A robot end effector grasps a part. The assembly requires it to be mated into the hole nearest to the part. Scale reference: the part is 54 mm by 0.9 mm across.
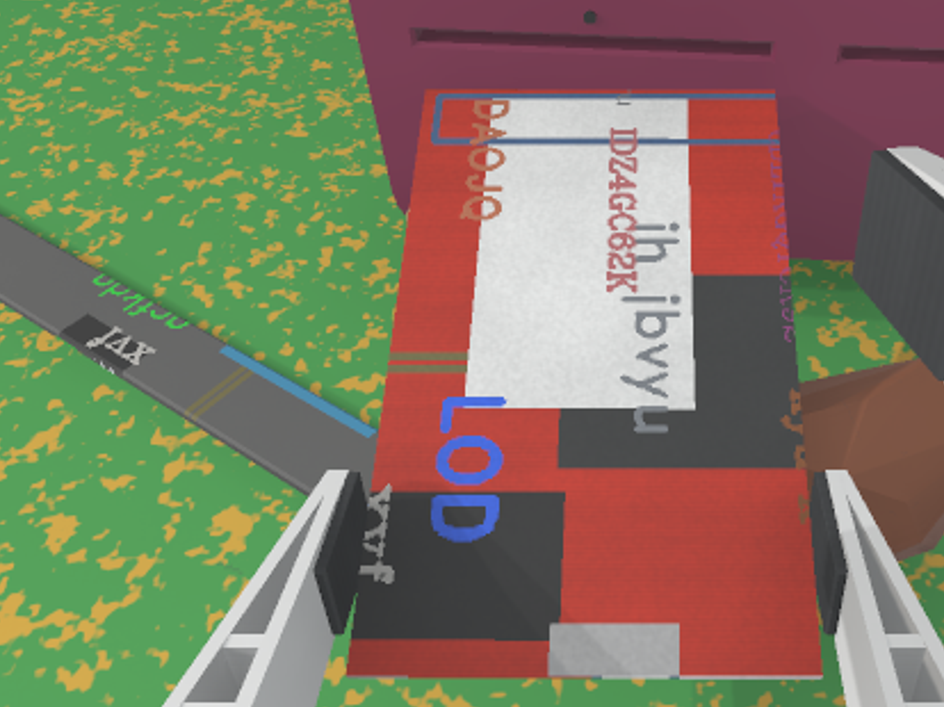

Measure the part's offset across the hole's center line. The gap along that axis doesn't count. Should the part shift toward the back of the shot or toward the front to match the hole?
Toward the front
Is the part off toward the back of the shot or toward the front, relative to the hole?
Toward the back
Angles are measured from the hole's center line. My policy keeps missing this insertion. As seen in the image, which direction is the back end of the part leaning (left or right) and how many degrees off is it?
Right, 9 degrees
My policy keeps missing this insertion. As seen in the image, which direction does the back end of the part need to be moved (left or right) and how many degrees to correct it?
Left, 9 degrees
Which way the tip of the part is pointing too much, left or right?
It points too much to the left.
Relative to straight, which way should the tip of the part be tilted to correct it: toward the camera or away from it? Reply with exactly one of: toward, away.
away
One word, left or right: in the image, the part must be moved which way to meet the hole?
left
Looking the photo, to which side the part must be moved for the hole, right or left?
Left
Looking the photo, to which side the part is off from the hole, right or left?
Right
